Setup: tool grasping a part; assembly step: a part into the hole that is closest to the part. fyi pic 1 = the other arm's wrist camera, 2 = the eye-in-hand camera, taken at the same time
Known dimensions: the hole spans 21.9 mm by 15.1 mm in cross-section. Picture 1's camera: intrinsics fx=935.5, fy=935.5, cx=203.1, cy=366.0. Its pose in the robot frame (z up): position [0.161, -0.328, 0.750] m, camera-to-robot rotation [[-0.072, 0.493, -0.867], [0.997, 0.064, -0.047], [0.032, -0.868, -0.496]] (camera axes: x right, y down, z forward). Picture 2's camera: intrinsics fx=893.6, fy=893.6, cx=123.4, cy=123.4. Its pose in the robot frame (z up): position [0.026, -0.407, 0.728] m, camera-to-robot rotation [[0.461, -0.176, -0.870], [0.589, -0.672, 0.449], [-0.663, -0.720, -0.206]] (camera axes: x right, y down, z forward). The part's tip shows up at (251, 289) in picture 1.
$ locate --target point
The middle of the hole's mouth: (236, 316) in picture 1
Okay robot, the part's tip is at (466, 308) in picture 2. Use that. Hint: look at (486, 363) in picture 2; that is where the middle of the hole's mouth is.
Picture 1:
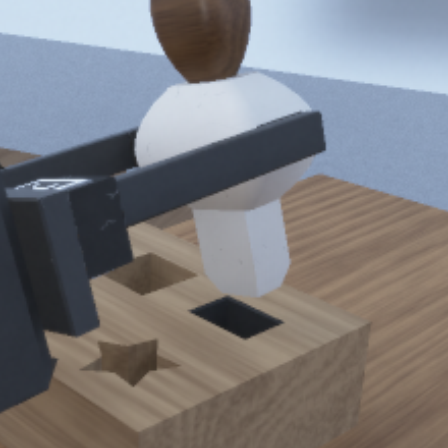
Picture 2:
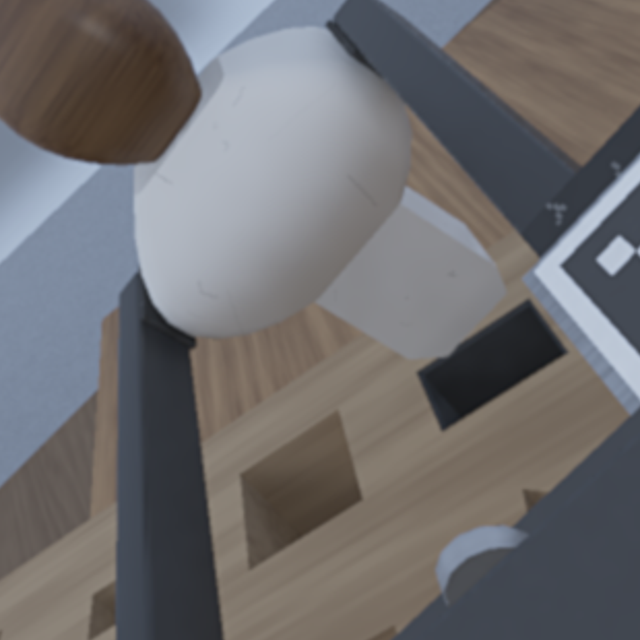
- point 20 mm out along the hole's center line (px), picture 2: (415, 280)
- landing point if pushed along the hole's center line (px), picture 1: (249, 317)
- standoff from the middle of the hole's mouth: 9.0 mm
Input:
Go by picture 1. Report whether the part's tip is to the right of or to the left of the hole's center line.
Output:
right
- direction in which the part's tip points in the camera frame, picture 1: [0.19, 0.91, 0.36]
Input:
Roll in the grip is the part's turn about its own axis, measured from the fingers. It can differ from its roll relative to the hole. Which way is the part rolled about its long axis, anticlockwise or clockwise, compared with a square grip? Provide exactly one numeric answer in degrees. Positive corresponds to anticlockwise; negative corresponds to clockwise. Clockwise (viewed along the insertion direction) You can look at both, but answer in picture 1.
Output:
0
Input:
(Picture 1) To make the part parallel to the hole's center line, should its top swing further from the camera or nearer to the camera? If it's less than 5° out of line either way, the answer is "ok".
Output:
nearer
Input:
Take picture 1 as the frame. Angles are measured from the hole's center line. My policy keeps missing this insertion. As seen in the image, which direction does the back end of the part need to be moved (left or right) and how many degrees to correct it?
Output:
Right, 13 degrees
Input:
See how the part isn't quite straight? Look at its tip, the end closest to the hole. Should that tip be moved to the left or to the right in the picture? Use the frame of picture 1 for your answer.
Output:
Left
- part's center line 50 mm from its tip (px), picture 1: (218, 112)
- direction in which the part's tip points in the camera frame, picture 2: [0.83, 0.52, 0.20]
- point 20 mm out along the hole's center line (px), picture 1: (239, 252)
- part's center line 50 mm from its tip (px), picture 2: (221, 153)
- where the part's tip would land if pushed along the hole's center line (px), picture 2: (497, 344)
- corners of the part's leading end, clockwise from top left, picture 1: (221, 292), (244, 281), (280, 286), (257, 297)
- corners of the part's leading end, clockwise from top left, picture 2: (484, 262), (507, 292), (447, 356), (428, 322)
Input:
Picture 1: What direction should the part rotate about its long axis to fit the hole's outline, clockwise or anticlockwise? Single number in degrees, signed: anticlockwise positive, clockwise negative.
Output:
-1
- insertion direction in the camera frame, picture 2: [0.66, 0.72, 0.21]
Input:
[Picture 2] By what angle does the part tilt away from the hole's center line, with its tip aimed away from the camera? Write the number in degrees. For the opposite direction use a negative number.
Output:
2
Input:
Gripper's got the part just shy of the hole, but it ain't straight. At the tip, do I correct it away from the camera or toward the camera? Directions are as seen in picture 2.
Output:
Toward
